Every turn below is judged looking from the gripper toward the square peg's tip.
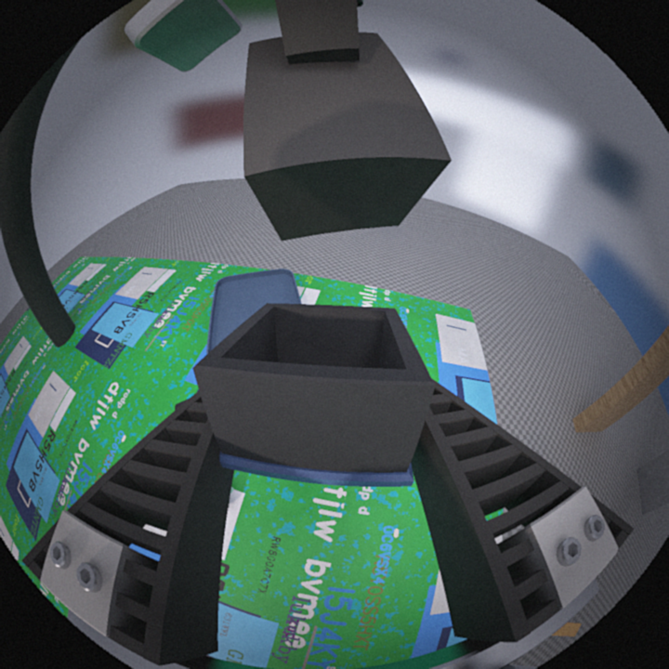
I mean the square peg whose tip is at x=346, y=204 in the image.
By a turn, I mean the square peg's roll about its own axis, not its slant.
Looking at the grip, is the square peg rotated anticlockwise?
Yes
